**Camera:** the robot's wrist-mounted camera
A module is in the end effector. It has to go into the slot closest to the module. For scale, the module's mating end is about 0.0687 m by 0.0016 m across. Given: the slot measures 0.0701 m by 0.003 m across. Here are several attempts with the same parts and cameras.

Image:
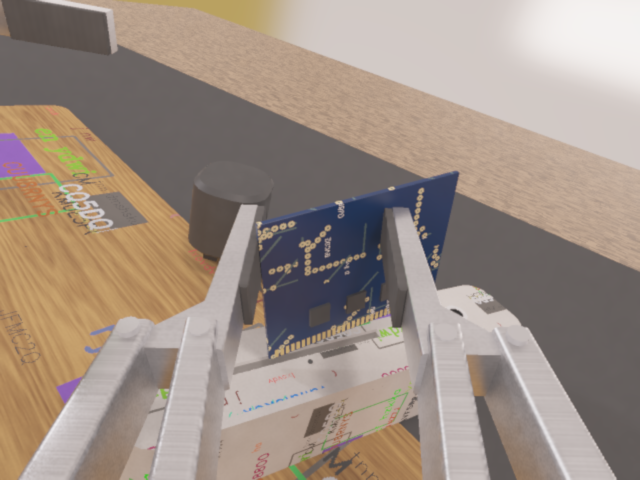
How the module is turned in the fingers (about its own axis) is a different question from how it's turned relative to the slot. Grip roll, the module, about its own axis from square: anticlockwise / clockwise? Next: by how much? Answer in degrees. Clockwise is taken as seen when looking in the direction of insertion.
28° anticlockwise
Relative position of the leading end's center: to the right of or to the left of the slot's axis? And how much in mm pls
14.8 mm right
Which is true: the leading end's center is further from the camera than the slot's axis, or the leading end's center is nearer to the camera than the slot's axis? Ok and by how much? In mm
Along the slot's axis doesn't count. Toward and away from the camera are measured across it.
11.0 mm further
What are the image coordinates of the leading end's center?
[355, 325]
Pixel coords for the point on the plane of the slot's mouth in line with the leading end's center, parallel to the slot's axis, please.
[348, 346]

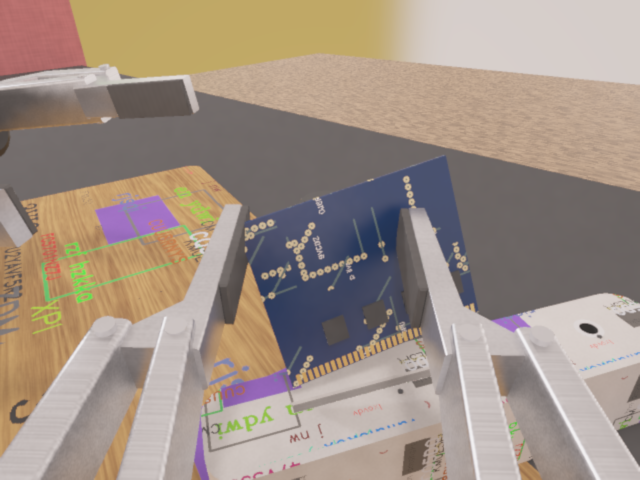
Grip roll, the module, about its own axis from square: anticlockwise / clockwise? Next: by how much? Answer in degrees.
16° anticlockwise
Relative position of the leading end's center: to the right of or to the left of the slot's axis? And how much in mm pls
2.5 mm left
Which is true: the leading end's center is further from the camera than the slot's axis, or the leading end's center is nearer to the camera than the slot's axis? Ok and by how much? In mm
4.1 mm further
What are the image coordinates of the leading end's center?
[388, 347]
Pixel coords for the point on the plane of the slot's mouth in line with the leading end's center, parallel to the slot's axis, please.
[387, 370]

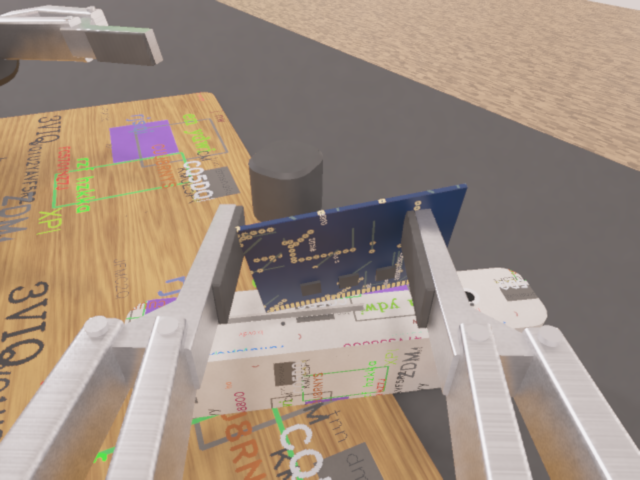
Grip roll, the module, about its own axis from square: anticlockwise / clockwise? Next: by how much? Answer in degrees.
12° anticlockwise
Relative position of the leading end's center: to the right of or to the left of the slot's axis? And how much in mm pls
28.2 mm right
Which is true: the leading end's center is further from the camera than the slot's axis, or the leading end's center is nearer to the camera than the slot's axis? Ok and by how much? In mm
2.2 mm nearer
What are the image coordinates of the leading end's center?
[352, 294]
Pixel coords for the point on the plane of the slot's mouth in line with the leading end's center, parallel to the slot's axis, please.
[349, 319]

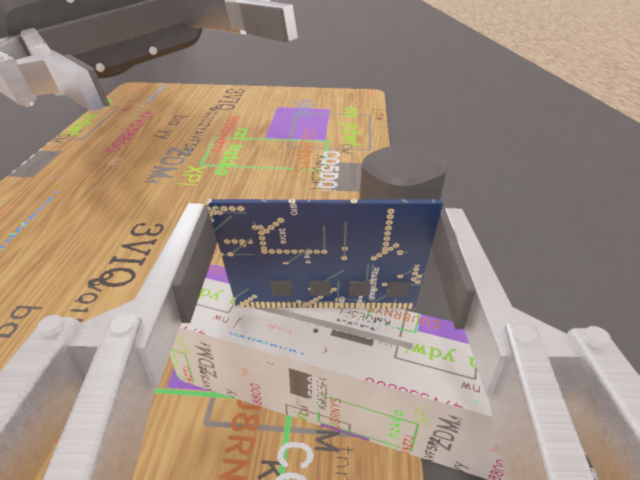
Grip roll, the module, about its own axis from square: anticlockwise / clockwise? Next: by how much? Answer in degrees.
0°
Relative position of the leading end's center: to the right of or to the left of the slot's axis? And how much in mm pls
1.9 mm right
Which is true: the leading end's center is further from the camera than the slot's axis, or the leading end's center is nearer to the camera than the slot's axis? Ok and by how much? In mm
5.4 mm further
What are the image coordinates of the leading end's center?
[325, 306]
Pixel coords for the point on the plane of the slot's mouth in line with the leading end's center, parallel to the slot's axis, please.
[325, 310]

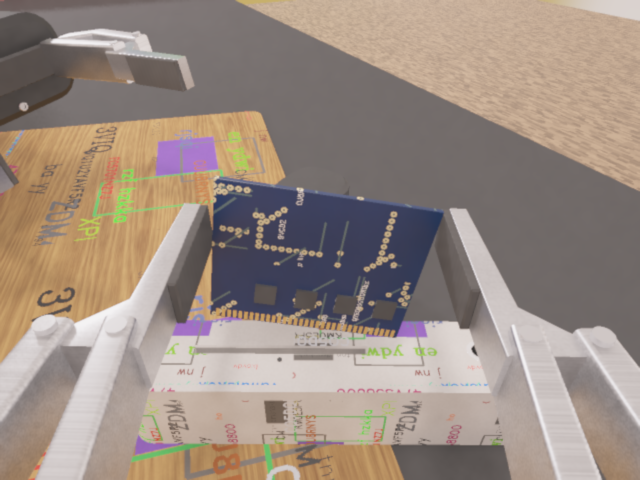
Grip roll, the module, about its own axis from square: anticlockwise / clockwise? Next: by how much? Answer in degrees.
0°
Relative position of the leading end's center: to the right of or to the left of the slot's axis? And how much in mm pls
9.8 mm right
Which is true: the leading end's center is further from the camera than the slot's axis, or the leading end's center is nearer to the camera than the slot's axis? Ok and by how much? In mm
7.3 mm nearer
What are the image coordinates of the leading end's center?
[304, 325]
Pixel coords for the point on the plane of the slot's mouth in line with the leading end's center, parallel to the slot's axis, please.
[305, 363]

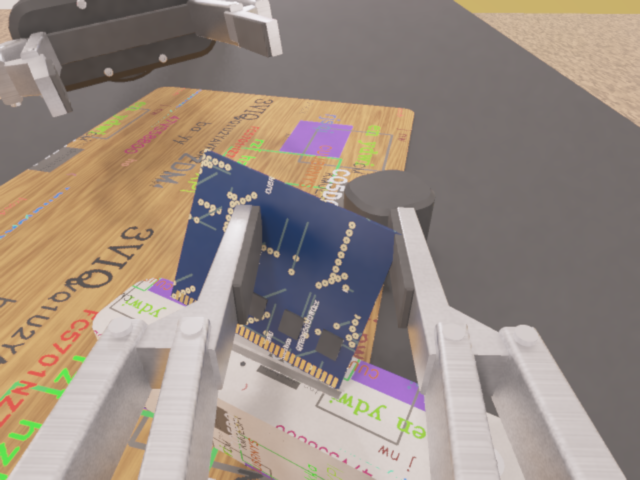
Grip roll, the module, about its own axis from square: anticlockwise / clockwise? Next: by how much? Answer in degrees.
22° clockwise
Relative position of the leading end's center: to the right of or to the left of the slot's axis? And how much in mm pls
0.4 mm right
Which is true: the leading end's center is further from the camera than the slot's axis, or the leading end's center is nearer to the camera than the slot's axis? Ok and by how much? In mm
0.5 mm nearer
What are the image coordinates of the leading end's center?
[250, 340]
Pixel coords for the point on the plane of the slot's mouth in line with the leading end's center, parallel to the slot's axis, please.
[252, 355]

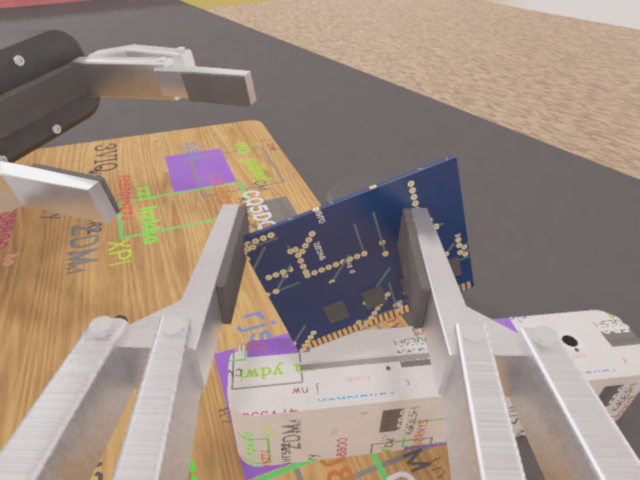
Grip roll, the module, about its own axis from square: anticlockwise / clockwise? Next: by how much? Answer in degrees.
13° anticlockwise
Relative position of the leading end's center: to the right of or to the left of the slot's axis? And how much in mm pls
2.0 mm left
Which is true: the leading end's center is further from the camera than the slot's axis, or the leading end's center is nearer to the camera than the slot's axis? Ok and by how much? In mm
4.0 mm nearer
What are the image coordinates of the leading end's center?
[385, 319]
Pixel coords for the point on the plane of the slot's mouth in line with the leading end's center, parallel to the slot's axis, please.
[379, 365]

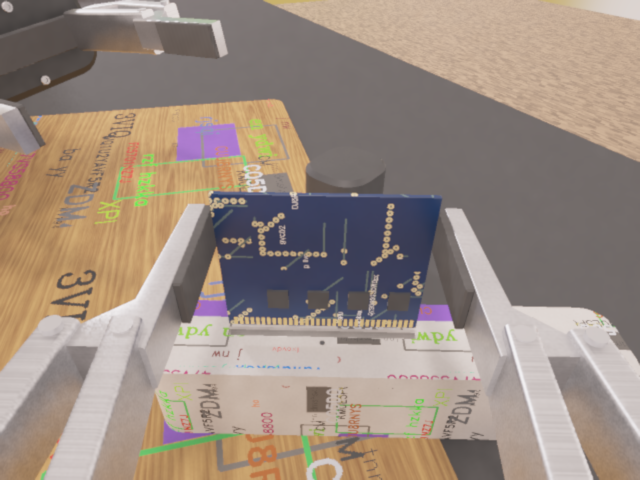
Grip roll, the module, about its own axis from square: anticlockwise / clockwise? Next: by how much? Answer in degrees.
0°
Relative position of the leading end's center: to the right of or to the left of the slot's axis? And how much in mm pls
0.0 mm
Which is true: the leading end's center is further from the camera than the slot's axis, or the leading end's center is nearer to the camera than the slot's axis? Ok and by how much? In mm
0.0 mm
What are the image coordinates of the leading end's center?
[322, 324]
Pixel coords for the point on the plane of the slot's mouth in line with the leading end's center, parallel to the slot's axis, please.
[322, 332]
